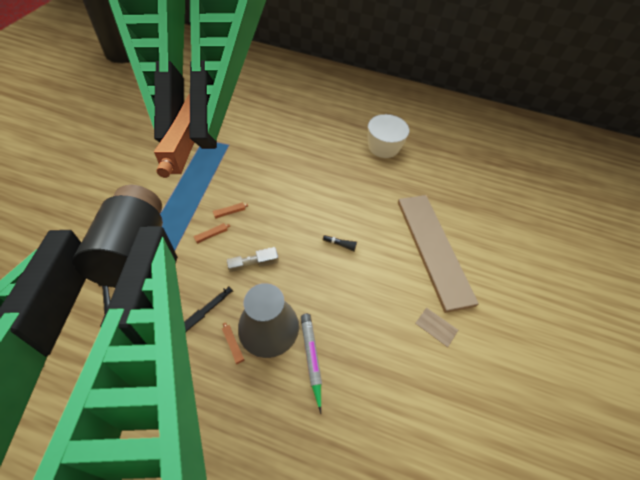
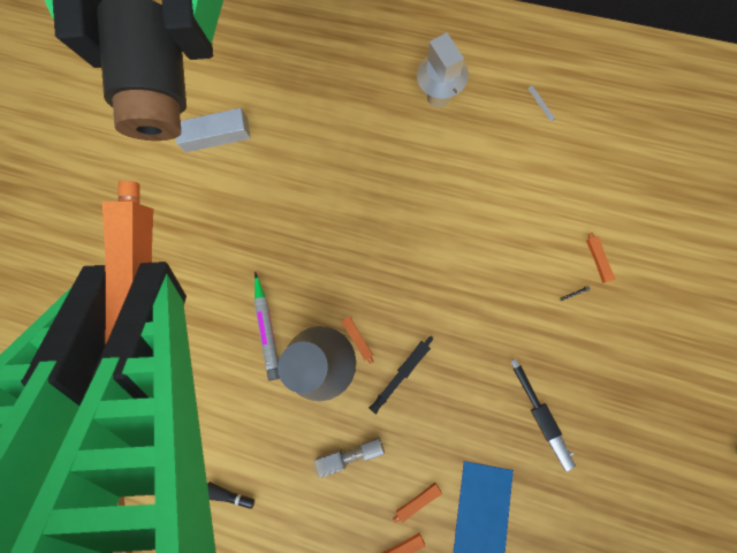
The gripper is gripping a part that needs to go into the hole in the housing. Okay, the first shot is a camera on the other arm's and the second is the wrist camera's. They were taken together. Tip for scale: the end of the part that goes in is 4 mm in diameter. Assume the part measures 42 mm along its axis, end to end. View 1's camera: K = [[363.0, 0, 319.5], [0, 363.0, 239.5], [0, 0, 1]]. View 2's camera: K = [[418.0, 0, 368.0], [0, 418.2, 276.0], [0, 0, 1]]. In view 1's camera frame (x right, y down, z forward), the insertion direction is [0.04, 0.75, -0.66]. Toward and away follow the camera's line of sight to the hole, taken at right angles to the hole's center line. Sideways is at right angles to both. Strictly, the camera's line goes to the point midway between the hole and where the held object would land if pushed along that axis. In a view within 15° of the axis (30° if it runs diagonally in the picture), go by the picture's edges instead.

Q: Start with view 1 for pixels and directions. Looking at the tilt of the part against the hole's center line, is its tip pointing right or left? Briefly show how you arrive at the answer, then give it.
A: Tip at (162, 173)
20 mm back along its center line: (182, 136)
If it were straight, that would be at (177, 135)
The difference has a component of 4.6 px right
At about 3.28 px/mm, that's 4.6 / 3.28 = 1.4 mm
Its tail end leans asin(1.4 / 20) = 4° that way, so its tip points left
Answer: left

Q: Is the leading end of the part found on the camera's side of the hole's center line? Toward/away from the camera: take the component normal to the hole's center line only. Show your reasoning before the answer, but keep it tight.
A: View 1: tip at (162, 173), hole at (138, 201)
View 2: tip at (129, 182), hole at (149, 130)
Let g be the gap along the axis, d the offset away from view 1's camera, and s the offset to the right in view 1
s ≈ 2.9 mm
In view 1 it looks 10.7 mm out along the axis: 0.74 g - 0.67 d + 0.01 s = 10.7
In view 2 it looks 10.7 mm out along the axis: 0.94 g + 0.17 d + 0.31 s = 10.7
Solving: g = 11.1 mm, d = -3.7 mm
Answer: yes

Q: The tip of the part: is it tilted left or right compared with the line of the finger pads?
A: left

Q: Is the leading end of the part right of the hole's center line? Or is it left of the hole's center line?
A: right
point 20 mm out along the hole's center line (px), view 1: (157, 159)
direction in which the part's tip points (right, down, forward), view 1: [-0.04, 0.74, -0.67]
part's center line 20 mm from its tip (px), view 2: (129, 278)
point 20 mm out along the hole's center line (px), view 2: (156, 224)
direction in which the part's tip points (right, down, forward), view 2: [-0.01, -1.00, 0.01]
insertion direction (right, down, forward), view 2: [-0.09, -1.00, 0.02]
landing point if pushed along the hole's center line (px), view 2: (124, 130)
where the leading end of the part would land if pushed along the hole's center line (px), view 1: (152, 198)
